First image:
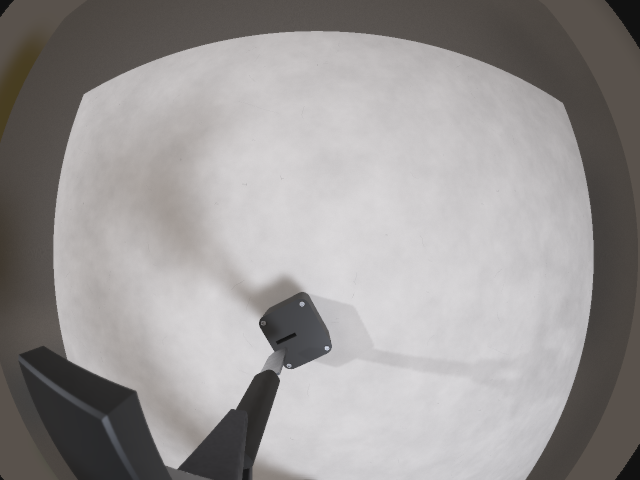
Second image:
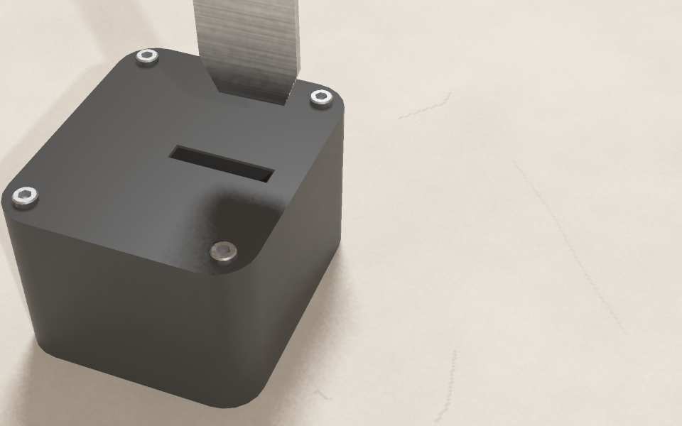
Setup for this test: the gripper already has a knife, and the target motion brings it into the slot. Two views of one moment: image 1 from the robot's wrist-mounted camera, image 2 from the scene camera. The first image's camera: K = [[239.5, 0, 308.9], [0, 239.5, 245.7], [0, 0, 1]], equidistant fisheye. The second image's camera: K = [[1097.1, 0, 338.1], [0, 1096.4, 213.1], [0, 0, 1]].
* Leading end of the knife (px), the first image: (279, 350)
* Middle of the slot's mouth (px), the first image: (286, 338)
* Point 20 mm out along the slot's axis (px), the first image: (283, 346)
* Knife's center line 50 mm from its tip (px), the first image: (268, 375)
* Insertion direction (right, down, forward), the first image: [0.01, 0.03, 1.00]
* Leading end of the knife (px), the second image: (252, 97)
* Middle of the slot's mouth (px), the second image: (221, 163)
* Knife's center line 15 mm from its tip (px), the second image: (247, 29)
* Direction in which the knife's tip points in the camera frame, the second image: [0.00, 0.70, 0.71]
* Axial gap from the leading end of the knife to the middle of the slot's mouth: 15.5 mm
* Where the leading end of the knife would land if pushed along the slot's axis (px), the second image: (255, 162)
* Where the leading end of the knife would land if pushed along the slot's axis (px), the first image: (281, 343)
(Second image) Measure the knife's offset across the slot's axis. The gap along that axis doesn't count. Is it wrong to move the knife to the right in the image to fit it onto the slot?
Yes
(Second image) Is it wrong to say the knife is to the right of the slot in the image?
No
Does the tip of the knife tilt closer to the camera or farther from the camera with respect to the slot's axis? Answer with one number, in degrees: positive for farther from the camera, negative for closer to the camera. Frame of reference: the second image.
2
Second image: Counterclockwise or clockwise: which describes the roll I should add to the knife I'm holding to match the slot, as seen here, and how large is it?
Clockwise, 2°.
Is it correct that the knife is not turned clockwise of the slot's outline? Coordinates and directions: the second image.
Yes
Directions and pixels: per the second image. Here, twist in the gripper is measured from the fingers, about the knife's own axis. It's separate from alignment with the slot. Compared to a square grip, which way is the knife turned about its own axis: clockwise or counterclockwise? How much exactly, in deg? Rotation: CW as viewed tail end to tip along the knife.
Counterclockwise, 31°
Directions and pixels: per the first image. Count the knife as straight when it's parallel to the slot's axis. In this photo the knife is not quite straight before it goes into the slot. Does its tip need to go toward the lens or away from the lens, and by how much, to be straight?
Toward the lens, 2°
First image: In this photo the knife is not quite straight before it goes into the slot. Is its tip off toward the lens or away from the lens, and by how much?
Away from the lens, 2°
